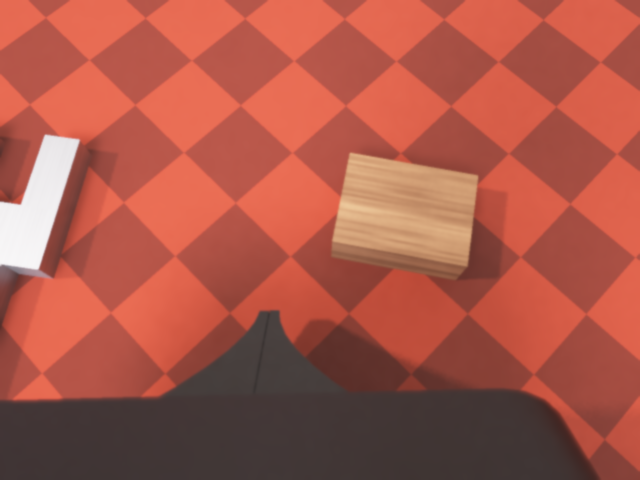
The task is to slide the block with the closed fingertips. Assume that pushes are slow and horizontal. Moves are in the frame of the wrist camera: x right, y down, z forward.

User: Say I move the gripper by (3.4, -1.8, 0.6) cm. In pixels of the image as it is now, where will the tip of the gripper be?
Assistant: (417, 257)

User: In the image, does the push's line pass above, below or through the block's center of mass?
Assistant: Below it

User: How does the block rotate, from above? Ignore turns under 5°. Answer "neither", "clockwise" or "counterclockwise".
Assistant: counterclockwise

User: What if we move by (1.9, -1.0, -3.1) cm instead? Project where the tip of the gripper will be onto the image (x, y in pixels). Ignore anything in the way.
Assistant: (366, 310)
